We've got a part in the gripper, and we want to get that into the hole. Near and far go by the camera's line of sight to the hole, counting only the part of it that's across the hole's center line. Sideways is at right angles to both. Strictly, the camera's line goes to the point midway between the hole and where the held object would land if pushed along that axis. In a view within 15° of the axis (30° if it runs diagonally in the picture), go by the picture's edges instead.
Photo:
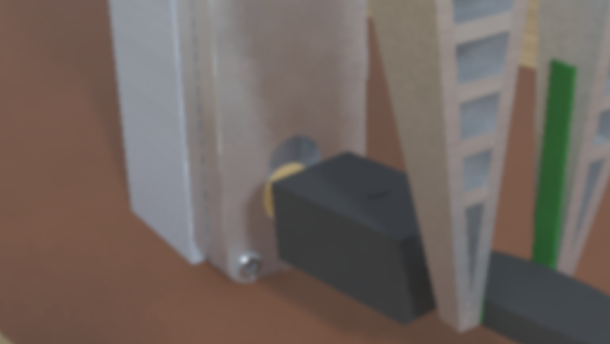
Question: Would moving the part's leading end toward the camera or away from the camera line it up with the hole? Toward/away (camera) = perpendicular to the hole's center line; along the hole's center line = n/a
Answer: away
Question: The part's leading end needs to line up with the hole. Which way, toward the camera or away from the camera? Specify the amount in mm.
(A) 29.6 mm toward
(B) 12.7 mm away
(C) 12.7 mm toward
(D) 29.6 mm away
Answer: B
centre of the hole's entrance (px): [294, 165]
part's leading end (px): [287, 192]
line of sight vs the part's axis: 42°
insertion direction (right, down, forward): [-0.54, -0.39, 0.75]
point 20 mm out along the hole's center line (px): [344, 197]
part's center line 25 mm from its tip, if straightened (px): [356, 239]
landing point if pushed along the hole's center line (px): [244, 163]
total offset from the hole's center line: 14.0 mm
